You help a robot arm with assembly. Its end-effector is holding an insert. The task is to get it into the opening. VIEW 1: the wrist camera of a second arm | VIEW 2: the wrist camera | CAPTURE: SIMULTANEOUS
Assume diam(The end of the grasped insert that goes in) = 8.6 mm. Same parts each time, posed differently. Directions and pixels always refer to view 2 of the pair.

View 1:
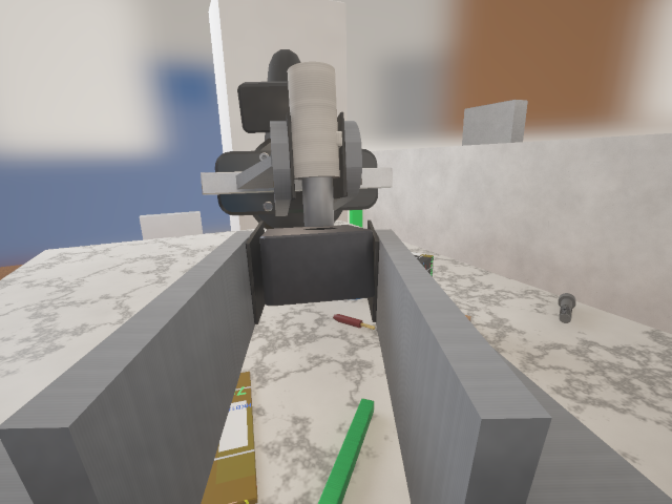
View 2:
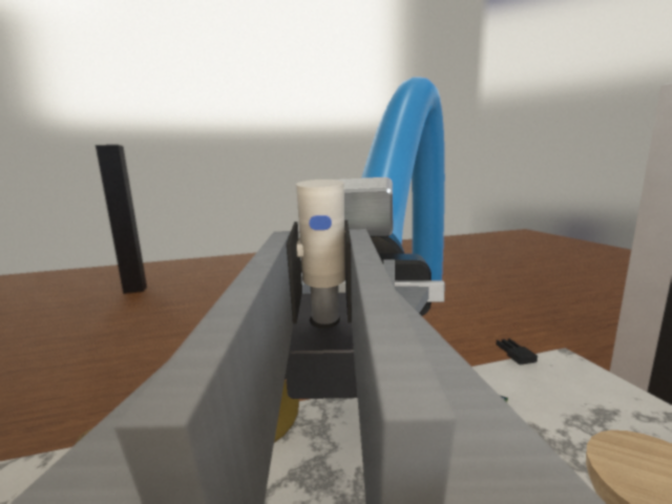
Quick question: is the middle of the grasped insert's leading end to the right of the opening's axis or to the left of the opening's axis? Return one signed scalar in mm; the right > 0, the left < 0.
0
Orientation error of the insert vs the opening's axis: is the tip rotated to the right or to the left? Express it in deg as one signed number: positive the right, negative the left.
0
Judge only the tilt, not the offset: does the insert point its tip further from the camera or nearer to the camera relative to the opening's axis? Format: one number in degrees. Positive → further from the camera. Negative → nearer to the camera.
-1
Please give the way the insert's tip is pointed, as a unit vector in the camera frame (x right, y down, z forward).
[0.03, 0.93, 0.36]
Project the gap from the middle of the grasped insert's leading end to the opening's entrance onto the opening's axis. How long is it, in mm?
1 mm

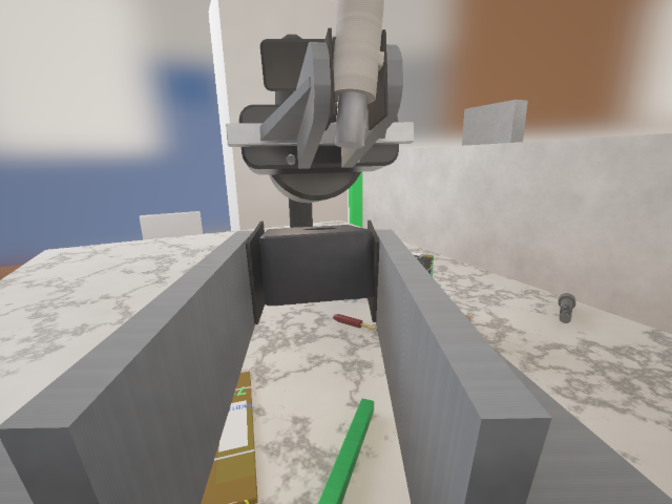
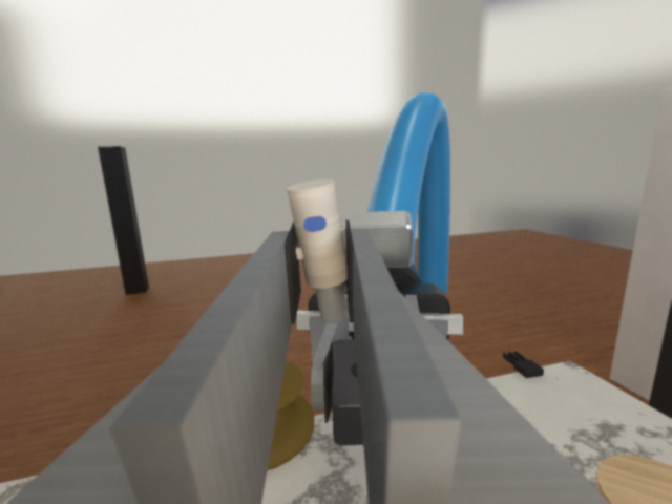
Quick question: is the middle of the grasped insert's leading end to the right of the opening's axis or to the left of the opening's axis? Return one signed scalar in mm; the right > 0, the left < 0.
-10
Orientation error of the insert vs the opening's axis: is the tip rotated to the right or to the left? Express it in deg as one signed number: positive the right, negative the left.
7
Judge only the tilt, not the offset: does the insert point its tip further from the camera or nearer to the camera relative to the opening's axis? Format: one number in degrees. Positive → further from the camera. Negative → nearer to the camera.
0
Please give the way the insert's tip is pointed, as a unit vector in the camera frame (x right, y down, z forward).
[0.15, 0.92, 0.37]
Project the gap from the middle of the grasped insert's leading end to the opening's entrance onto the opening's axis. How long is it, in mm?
24 mm
